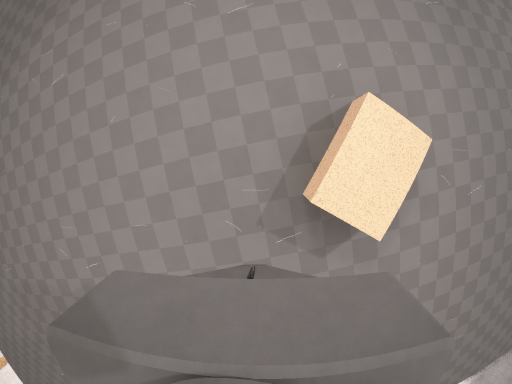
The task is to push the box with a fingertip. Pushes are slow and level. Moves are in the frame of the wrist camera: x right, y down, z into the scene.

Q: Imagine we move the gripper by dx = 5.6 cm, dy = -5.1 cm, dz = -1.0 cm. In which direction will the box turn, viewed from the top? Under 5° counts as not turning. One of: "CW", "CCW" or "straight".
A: straight

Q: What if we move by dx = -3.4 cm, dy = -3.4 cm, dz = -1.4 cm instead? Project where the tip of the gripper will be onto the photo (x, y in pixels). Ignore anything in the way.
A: (191, 212)

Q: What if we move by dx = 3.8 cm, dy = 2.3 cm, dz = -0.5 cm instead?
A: (317, 304)

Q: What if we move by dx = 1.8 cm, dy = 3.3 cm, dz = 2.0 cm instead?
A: (280, 303)

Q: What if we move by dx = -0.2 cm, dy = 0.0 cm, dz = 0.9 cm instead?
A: (250, 263)

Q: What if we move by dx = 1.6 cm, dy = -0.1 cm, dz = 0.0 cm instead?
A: (281, 265)

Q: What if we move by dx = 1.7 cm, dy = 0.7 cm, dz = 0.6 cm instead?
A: (282, 275)
